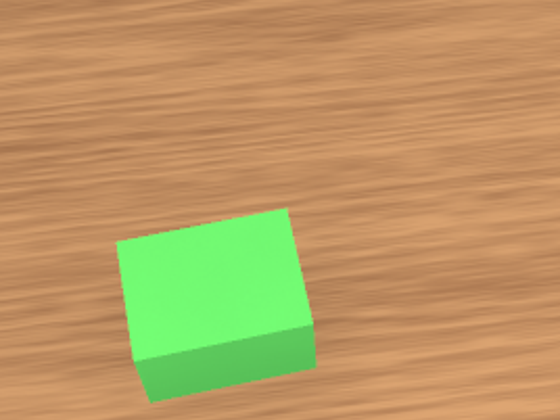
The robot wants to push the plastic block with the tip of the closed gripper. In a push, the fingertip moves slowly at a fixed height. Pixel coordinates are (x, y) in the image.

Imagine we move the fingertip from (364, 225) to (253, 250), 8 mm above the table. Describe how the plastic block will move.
It slides, and turns counterclockwise by about 15° (seen from above).
